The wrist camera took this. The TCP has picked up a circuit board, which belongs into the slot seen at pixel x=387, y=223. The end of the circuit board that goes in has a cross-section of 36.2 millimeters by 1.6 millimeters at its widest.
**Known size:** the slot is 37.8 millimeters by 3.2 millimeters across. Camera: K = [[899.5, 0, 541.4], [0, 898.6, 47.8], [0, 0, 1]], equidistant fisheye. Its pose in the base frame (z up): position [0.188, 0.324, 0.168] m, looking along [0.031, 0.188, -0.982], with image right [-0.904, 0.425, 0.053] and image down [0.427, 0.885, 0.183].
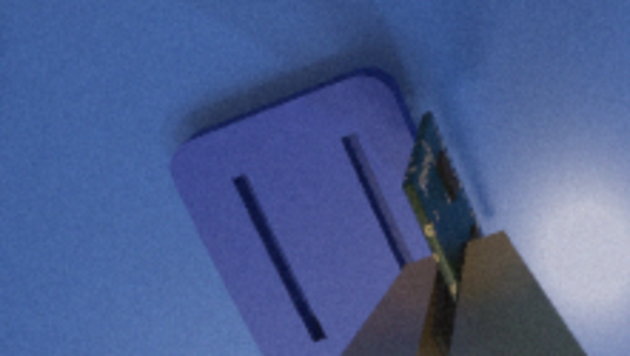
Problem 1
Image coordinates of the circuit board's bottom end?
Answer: (465, 202)
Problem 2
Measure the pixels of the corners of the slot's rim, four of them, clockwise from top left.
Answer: (340, 138), (355, 132), (433, 303), (418, 308)
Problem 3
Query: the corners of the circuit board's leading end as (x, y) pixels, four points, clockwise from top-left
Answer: (423, 113), (431, 110), (506, 285), (498, 288)
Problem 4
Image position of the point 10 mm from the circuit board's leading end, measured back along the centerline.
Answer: (464, 222)
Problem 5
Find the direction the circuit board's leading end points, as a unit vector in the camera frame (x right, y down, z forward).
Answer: [-0.05, -0.18, 0.98]
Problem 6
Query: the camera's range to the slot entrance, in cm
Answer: 17.4 cm
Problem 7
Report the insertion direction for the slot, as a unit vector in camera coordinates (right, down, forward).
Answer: [-0.05, -0.18, 0.98]
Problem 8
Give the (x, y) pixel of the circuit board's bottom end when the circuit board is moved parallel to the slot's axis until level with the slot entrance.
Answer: (466, 187)
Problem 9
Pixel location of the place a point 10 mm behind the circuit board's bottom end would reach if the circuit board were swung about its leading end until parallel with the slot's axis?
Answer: (464, 222)
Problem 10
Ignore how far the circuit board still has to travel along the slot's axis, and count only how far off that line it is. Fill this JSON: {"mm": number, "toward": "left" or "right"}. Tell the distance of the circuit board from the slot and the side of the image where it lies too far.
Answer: {"mm": 13.4, "toward": "right"}
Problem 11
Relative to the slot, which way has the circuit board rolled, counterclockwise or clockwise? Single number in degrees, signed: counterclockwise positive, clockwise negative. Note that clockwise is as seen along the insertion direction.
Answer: 0
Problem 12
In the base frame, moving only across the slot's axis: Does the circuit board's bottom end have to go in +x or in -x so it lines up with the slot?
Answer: +x
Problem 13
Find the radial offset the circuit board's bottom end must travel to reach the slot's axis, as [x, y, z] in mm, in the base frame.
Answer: [17.0, 0.0, 0.0]
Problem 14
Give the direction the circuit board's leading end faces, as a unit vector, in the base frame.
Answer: [0.00, 0.00, -1.00]
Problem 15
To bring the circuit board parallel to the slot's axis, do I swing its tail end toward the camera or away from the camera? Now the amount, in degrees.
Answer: 0°
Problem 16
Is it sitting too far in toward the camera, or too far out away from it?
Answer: Too far in toward the camera
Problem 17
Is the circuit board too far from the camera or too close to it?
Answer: Too close to the camera, by 10.4 mm.
